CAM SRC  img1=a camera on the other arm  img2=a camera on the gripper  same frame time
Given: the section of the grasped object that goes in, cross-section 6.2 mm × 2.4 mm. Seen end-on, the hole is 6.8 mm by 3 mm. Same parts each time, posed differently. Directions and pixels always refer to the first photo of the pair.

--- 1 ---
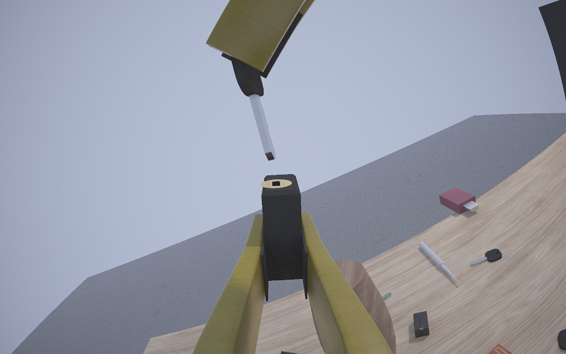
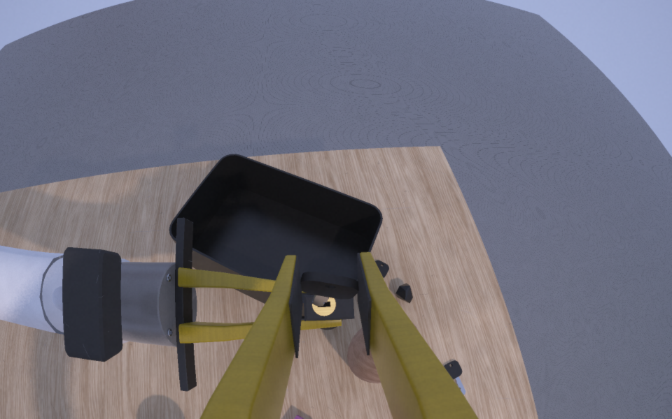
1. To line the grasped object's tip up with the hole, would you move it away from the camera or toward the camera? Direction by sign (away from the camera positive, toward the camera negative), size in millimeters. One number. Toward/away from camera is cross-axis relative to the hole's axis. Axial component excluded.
2.9
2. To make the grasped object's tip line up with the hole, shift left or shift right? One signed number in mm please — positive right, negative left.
0.9
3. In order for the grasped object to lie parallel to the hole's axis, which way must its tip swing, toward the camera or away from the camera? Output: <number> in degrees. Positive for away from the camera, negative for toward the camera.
8
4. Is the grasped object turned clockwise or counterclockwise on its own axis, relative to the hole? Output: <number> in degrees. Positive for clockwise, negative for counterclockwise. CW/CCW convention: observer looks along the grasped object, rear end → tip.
12
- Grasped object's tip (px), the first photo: (272, 159)
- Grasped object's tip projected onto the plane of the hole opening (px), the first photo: (273, 185)
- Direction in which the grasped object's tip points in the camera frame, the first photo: [0.27, 0.96, 0.11]

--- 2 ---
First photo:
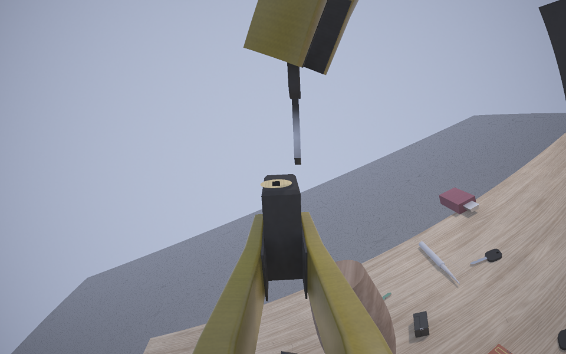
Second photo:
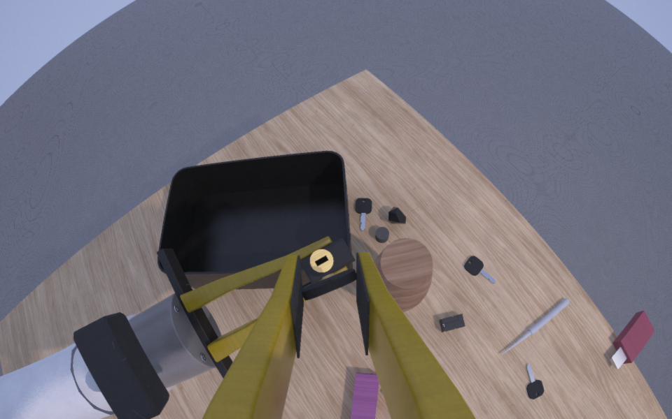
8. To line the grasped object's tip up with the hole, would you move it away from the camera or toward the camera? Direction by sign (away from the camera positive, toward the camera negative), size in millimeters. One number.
0.2
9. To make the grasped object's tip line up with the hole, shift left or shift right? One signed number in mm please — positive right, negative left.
-8.8
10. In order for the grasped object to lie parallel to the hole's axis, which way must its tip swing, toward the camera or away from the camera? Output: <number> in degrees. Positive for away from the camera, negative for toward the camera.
0
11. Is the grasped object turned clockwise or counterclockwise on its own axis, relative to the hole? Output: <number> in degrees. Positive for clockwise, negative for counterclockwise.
6
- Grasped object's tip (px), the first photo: (298, 164)
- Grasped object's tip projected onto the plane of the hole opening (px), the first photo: (298, 182)
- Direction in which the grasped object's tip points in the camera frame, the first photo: [0.05, 0.97, 0.25]

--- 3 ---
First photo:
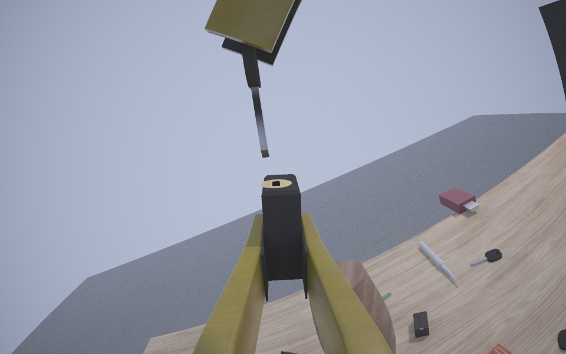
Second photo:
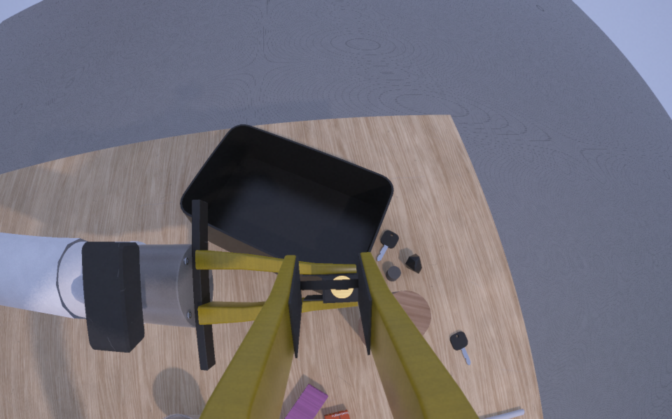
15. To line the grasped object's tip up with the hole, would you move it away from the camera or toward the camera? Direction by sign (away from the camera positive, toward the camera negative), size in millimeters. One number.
6.6
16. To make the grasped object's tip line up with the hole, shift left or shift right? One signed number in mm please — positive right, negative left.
3.1
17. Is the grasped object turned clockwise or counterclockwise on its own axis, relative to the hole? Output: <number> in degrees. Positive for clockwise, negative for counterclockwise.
0
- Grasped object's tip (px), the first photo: (266, 156)
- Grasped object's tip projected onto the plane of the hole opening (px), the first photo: (268, 189)
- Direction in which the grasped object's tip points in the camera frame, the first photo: [0.14, 0.96, 0.25]

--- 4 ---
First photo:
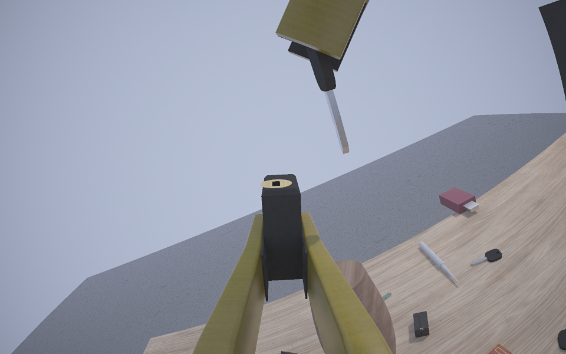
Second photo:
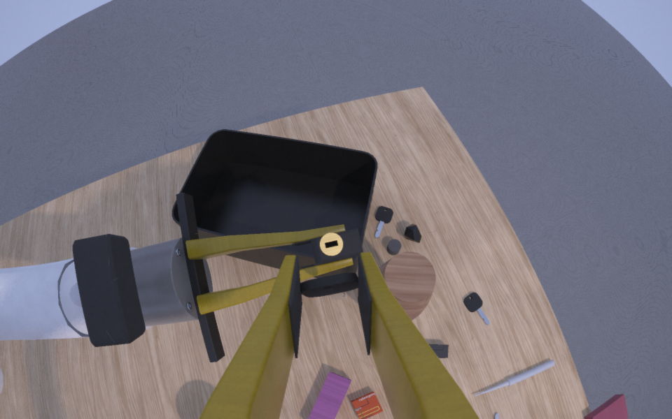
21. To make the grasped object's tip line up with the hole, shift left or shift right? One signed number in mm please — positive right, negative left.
-27.1
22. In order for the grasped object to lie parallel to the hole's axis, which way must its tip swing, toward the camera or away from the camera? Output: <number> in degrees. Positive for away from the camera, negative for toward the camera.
-7
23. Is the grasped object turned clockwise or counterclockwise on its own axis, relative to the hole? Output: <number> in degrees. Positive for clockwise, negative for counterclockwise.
2
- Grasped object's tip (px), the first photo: (345, 152)
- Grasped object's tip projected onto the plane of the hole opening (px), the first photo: (345, 180)
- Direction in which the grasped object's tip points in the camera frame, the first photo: [0.31, 0.90, 0.32]

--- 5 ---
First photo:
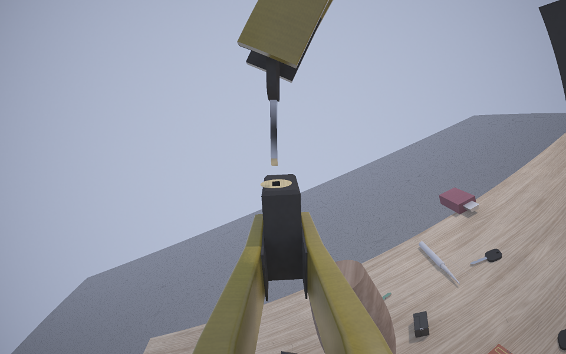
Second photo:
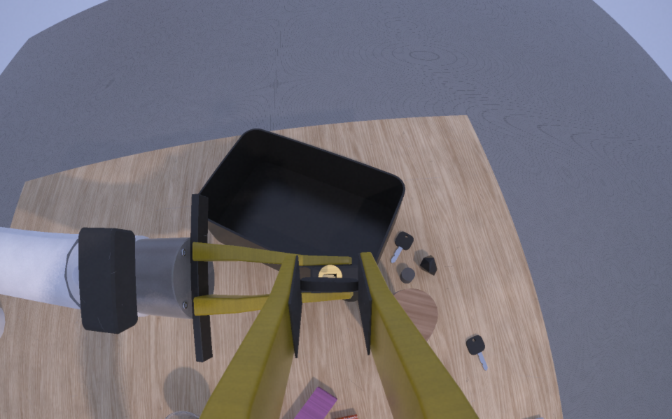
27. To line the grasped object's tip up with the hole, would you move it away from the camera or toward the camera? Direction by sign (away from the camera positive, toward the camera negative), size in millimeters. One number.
0.0
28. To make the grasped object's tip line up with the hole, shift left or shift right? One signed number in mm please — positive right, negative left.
0.1
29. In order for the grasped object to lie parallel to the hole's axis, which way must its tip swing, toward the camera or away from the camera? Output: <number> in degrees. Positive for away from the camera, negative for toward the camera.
5
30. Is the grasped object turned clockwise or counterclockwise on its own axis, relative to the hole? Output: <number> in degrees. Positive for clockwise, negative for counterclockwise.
4
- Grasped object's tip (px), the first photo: (274, 165)
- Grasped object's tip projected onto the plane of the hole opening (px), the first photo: (275, 183)
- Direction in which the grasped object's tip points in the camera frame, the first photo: [0.01, 0.99, 0.16]
